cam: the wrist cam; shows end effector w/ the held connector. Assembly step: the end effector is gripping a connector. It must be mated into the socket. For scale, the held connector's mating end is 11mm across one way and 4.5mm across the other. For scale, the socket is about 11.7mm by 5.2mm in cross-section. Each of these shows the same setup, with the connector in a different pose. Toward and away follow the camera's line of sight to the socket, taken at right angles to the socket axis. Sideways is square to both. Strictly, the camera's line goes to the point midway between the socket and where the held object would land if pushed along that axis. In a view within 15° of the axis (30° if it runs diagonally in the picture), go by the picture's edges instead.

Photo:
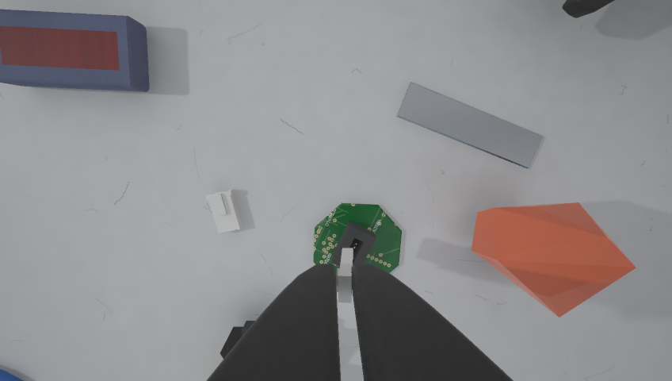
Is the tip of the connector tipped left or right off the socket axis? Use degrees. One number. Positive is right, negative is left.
8
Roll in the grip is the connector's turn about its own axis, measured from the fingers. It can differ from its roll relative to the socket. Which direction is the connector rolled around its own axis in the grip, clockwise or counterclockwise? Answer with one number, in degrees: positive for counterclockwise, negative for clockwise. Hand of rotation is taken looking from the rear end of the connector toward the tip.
1
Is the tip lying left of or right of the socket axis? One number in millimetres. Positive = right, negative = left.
-3.5
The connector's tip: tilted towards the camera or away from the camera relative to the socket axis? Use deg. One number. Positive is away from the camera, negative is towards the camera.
-12
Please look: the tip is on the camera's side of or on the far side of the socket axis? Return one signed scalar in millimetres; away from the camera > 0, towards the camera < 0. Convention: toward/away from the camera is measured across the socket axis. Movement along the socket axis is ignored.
-3.2
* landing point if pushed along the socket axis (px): (345, 245)
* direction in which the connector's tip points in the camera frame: [0.09, -0.39, 0.92]

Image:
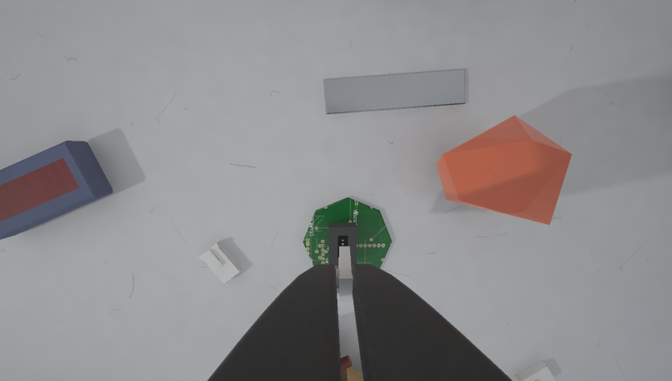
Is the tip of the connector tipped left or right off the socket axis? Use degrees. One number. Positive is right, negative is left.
3
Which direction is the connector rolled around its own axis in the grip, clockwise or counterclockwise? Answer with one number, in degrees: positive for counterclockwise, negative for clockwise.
0
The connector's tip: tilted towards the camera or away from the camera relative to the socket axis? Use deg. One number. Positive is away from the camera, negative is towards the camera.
-20
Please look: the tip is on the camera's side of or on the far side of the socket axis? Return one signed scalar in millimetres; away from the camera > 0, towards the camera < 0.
-4.2
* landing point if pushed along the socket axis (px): (341, 239)
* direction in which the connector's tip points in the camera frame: [-0.01, -0.47, 0.88]

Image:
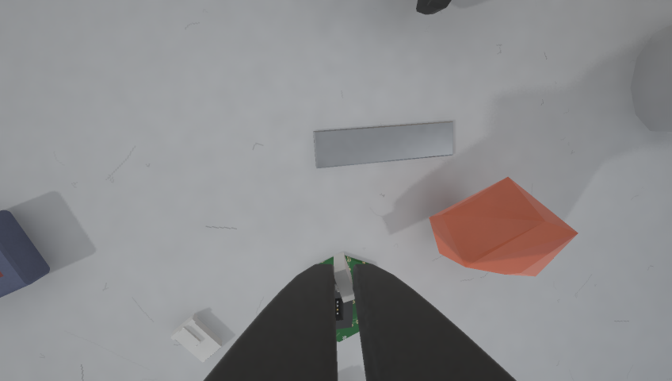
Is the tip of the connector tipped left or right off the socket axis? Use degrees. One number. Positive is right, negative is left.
11
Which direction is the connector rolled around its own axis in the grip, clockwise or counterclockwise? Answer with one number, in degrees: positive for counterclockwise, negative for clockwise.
19
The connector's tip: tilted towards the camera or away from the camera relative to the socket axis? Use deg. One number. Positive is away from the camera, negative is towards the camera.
5
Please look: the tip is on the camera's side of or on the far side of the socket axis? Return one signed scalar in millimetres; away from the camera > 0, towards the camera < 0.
-24.6
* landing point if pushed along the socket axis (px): (337, 256)
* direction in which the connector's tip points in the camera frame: [-0.02, -0.17, 0.99]

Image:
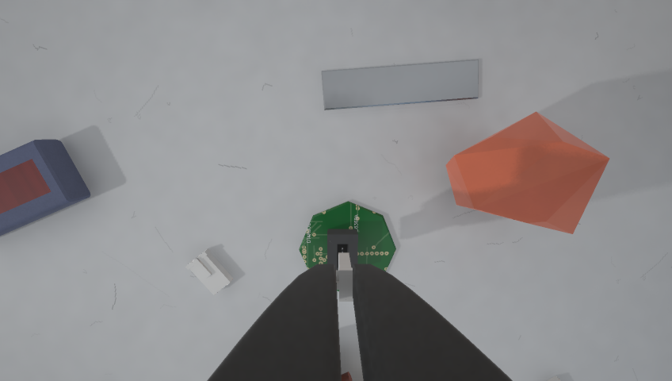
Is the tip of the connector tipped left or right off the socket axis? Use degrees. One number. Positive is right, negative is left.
0
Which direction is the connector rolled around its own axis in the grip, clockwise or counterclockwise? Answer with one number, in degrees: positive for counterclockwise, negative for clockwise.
0
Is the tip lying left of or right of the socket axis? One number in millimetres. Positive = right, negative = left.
0.0
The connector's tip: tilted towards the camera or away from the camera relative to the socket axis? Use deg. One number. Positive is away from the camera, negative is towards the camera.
0
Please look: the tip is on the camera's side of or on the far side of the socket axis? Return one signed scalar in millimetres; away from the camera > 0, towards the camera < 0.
0.0
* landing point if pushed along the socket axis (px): (342, 255)
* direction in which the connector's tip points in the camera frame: [-0.02, -0.17, 0.99]

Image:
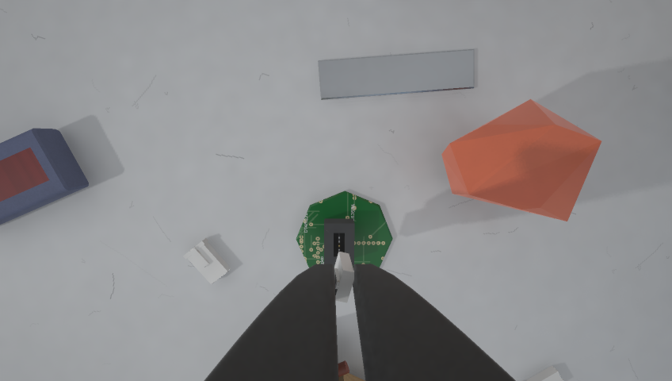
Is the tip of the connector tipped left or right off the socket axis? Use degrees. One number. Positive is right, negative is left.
-3
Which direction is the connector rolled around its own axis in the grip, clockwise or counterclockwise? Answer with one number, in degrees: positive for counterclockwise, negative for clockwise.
-15
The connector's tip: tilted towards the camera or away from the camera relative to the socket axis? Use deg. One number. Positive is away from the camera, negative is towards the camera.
-2
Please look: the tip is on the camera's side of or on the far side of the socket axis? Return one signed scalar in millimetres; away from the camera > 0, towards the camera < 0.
4.4
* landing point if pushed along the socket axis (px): (339, 253)
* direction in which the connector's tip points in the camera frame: [-0.07, -0.20, 0.98]
